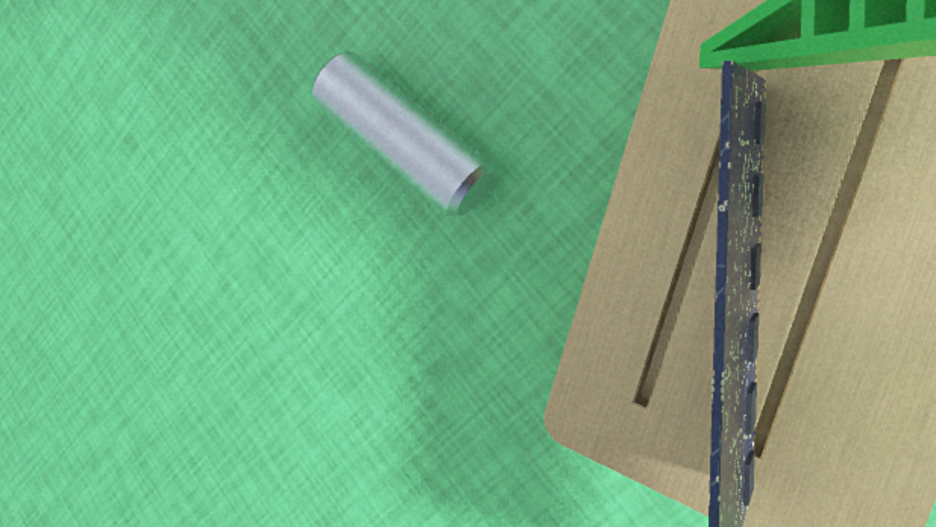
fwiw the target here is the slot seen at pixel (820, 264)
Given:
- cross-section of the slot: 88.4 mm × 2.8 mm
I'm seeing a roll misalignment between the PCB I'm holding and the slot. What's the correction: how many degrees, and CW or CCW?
15.5° CW

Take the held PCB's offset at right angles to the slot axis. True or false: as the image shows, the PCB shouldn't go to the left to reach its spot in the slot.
True

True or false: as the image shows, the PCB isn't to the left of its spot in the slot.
False

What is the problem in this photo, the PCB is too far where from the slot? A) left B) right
A

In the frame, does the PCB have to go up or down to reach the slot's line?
It has to go up in the frame.

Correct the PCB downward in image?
No
